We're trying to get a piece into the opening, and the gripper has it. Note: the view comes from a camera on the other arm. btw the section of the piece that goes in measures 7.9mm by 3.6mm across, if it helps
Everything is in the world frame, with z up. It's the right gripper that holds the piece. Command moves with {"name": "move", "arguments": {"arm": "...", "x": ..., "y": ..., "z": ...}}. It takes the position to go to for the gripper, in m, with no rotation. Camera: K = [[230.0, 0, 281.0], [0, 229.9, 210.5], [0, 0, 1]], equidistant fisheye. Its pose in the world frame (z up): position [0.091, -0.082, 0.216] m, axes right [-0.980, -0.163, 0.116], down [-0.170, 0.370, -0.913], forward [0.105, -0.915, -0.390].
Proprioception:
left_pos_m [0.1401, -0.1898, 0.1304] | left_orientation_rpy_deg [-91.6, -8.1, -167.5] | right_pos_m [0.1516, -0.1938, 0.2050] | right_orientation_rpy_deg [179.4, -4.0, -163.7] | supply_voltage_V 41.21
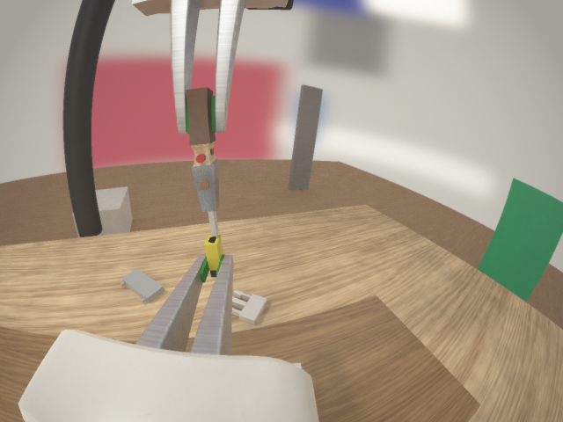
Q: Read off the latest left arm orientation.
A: [-91.6, -8.1, -167.5]
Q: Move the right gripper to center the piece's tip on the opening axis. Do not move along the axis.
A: {"name": "move", "arguments": {"arm": "right", "x": 0.1516, "y": -0.1890, "z": 0.2049}}
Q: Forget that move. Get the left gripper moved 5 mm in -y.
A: {"name": "move", "arguments": {"arm": "left", "x": 0.1401, "y": -0.1948, "z": 0.1304}}
